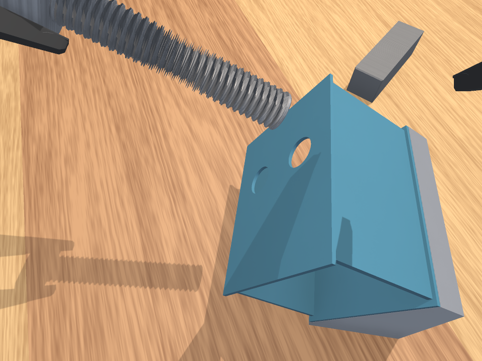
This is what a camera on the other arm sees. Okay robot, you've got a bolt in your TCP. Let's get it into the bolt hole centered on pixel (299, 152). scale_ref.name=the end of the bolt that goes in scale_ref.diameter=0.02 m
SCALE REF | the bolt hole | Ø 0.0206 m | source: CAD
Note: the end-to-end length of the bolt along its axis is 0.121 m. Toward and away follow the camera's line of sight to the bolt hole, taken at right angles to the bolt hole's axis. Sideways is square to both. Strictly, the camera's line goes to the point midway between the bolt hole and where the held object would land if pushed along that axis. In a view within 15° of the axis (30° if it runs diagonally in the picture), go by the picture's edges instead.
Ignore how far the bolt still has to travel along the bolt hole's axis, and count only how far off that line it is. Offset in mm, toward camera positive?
28.3 mm

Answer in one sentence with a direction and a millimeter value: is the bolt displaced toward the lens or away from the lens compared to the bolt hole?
It is displaced 28.3 mm toward the lens.

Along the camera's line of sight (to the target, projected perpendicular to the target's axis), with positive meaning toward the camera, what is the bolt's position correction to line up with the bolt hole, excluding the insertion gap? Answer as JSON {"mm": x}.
{"mm": -28.3}

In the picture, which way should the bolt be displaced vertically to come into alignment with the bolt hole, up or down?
Down

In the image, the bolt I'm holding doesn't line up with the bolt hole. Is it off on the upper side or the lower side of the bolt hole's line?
upper

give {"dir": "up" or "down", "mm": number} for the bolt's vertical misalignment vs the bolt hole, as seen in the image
{"dir": "up", "mm": 13.8}

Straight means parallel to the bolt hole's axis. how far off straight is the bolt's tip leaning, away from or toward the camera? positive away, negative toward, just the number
-5°

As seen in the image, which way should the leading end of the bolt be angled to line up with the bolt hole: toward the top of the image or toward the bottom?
bottom

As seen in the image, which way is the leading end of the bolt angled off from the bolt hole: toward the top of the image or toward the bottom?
top

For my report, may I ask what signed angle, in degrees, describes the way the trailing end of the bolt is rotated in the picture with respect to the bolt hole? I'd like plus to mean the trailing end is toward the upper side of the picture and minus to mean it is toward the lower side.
-3°
